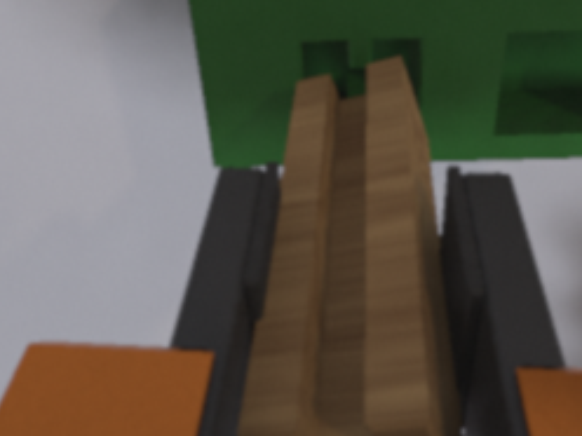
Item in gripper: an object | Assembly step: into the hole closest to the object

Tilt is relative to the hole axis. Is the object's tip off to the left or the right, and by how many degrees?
The right, 4°

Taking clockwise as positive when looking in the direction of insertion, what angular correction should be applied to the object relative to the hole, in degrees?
17°

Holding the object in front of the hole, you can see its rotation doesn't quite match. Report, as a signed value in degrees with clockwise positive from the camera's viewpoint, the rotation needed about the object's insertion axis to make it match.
+17 degrees

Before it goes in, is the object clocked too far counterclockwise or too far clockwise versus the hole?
counterclockwise

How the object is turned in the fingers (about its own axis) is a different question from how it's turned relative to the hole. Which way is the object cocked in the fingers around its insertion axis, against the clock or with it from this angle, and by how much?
Against the clock, 17°

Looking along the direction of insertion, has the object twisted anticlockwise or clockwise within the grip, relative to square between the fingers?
anticlockwise

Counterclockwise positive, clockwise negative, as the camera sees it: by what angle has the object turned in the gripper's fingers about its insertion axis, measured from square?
17°
